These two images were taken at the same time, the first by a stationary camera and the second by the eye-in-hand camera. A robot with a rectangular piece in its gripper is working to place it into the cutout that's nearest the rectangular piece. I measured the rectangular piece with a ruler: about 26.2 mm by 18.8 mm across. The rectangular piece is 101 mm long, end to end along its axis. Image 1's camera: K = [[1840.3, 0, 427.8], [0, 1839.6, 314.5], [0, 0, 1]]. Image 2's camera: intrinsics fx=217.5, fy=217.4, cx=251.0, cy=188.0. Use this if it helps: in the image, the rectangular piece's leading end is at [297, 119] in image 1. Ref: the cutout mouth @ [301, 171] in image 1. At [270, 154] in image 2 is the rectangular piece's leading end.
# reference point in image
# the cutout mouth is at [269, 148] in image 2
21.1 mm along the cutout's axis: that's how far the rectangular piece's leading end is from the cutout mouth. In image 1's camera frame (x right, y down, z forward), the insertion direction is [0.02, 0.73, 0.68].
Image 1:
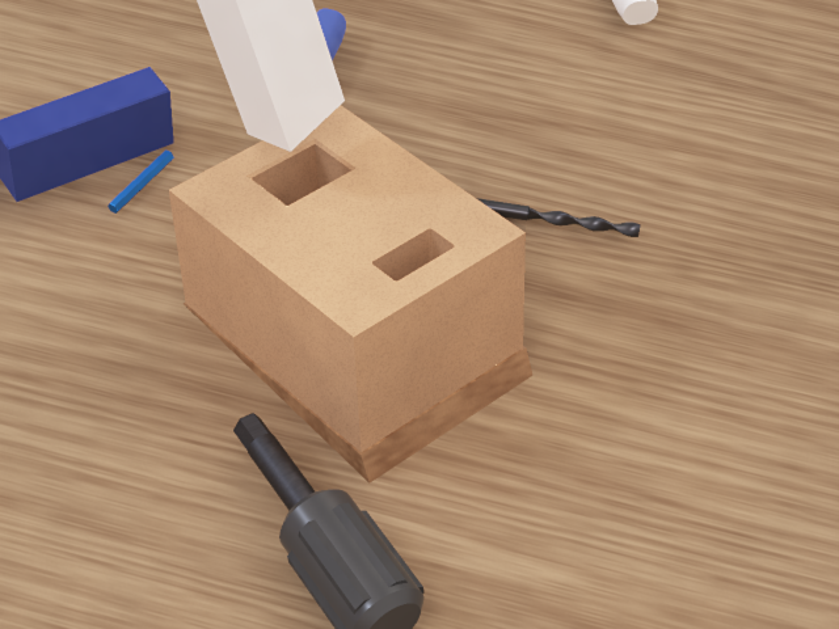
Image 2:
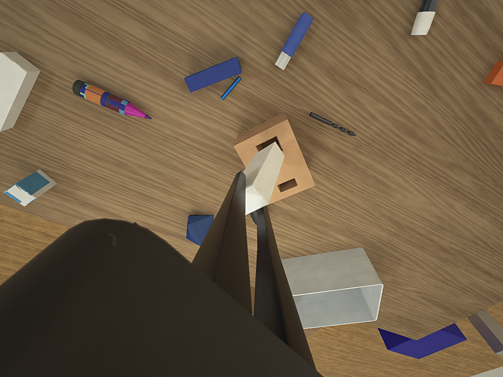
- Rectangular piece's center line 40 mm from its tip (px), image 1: [261, 19]
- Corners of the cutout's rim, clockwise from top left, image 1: [250, 175], [314, 141], [351, 168], [287, 203]
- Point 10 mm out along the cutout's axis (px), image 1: [299, 147]
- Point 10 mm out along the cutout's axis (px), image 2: [269, 151]
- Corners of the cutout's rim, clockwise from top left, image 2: [255, 146], [276, 136], [282, 150], [262, 159]
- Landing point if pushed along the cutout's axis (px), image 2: [269, 148]
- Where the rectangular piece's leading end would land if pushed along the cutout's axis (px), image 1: [301, 172]

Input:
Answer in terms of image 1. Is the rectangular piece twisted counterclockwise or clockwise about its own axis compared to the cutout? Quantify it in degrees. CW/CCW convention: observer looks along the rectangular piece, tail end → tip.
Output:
Counterclockwise, 9.0°

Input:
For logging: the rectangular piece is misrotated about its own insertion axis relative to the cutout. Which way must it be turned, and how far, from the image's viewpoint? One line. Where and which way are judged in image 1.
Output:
clockwise 9.0 degrees

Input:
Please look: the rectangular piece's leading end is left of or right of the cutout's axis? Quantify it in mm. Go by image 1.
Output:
0 mm

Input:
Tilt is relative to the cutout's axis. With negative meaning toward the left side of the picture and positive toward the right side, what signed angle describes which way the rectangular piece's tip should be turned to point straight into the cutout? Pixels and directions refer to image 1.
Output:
-11.5°

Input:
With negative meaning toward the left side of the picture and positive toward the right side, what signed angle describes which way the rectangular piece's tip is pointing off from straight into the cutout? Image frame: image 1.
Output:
+11.5°

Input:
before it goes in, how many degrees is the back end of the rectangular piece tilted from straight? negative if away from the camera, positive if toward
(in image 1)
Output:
+2.1°

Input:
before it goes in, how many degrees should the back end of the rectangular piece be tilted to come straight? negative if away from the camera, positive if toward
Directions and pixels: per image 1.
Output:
-2.1°

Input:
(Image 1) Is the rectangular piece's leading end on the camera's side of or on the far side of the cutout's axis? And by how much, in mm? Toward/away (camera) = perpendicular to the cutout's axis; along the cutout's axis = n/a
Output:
0 mm
